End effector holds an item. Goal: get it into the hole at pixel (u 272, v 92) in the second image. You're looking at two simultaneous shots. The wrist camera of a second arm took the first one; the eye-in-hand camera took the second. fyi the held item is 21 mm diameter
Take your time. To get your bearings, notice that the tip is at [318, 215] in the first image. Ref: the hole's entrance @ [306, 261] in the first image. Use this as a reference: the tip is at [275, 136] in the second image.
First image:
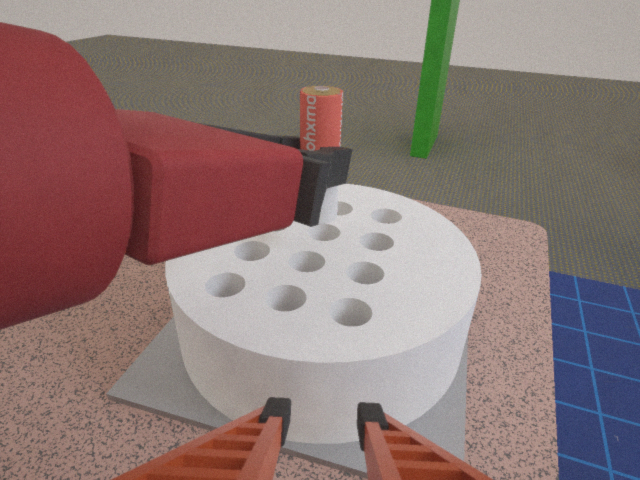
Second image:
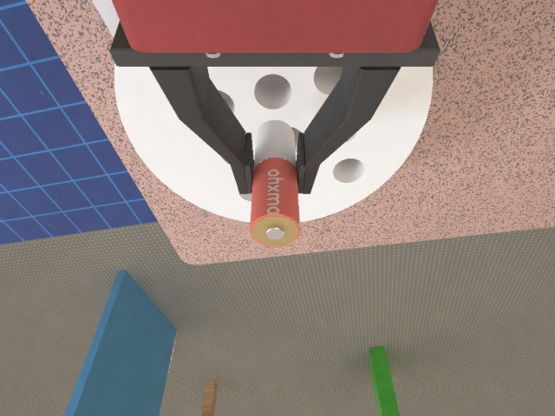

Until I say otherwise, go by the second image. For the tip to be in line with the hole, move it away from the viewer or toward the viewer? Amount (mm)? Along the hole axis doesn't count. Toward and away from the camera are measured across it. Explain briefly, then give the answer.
The second image: tip at [275, 136], hole at [272, 92]
The first image: tip at [318, 215], hole at [306, 261]
Let g be the gap along the axis, d the offset away from the second image's camera, and s the offset to the right in the second image
s ≈ 1.3 mm
In the second image it looks 23.0 mm out along the axis: 0.45 g + 0.89 d - 0.01 s = 23.0
In the first image it looks 26.3 mm out along the axis: 0.82 g + 0.48 d + 0.32 s = 26.3
Solving: g = 23.3 mm, d = 14.1 mm
Answer: 14.1 mm toward

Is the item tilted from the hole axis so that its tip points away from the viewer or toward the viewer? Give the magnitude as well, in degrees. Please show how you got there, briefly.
If it were straight, the item would be seen about 33° from end-on
It's seen about 33° from end-on
Its tail end leans 33 - 33 = 0°
Answer: 0°
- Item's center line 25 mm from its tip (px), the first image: [319, 175]
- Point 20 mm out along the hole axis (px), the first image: [307, 231]
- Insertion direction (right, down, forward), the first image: [-0.02, 0.85, 0.53]
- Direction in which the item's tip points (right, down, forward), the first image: [-0.02, 0.85, 0.53]
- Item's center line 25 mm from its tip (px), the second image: [275, 164]
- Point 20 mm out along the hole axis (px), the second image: [272, 110]
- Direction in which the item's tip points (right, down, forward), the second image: [0.00, -0.71, 0.71]
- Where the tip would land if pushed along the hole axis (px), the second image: [275, 114]
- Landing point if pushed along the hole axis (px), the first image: [318, 249]

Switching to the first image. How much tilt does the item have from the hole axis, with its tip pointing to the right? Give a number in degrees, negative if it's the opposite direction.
0

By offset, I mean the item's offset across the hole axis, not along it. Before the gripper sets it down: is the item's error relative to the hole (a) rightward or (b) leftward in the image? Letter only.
a
